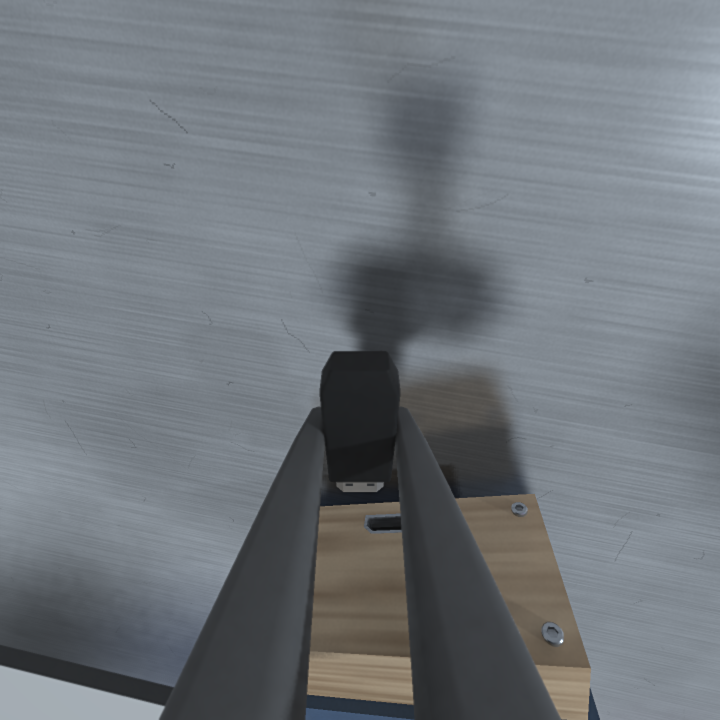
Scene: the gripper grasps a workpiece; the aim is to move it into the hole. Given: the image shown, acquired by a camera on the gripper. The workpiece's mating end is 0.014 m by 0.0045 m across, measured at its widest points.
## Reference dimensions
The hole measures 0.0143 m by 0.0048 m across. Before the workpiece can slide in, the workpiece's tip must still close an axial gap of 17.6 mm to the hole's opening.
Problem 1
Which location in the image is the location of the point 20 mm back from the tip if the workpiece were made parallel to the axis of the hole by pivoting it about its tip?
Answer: x=339, y=436
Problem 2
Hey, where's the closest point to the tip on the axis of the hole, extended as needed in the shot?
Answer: x=373, y=486
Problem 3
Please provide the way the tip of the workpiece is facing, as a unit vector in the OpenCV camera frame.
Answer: [0.00, 0.75, 0.66]
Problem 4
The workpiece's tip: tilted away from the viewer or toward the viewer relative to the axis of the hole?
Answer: Away
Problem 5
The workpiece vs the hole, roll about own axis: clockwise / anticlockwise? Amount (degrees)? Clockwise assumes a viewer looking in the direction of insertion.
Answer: Anticlockwise, 7°
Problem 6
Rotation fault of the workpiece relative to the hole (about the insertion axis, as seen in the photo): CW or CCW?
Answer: CCW
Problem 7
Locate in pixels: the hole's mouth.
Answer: x=388, y=523
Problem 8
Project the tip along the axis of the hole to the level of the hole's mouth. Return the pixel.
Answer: x=375, y=521
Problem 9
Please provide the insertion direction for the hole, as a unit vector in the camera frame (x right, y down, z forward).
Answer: [0.28, 0.84, 0.47]
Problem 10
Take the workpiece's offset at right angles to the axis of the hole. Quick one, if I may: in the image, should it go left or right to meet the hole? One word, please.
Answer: right
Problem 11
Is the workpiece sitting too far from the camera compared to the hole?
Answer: Yes
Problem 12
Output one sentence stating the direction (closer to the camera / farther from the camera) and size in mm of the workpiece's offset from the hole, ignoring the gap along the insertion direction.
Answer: The workpiece is 3 mm farther from the camera.
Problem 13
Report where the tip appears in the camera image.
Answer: x=359, y=485
